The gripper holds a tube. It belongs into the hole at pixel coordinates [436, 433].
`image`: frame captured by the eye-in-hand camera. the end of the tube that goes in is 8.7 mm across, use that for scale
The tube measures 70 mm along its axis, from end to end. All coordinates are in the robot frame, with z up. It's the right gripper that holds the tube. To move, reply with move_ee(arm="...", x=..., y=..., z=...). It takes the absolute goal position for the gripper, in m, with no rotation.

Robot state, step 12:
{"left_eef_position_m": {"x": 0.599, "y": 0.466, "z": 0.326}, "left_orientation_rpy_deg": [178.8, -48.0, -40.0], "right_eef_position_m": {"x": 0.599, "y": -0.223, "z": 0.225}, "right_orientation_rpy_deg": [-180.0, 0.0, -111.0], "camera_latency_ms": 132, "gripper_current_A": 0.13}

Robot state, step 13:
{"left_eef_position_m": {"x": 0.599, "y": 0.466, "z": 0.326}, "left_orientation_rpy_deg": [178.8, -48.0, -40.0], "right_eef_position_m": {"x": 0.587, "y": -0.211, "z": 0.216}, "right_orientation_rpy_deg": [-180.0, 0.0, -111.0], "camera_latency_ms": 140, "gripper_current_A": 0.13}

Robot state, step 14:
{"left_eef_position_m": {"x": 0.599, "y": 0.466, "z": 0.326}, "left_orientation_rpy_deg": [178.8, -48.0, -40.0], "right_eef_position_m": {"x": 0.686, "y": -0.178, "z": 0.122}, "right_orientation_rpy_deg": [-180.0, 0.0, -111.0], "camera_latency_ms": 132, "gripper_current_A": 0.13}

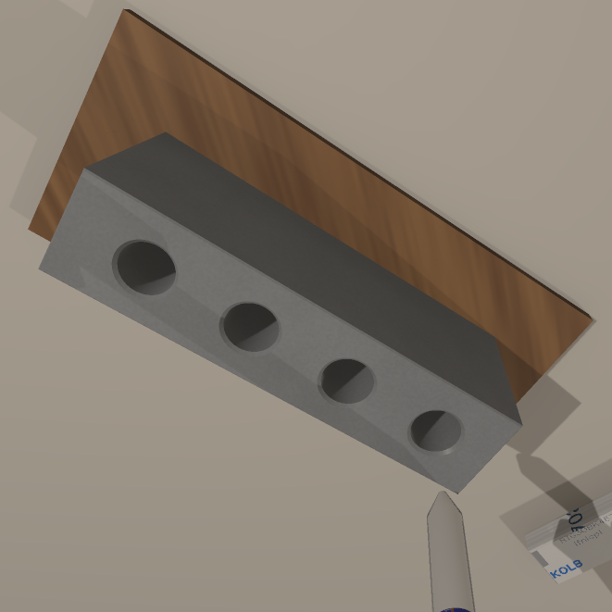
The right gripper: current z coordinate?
0.122 m
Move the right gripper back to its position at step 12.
move_ee(arm="right", x=0.599, y=-0.223, z=0.225)
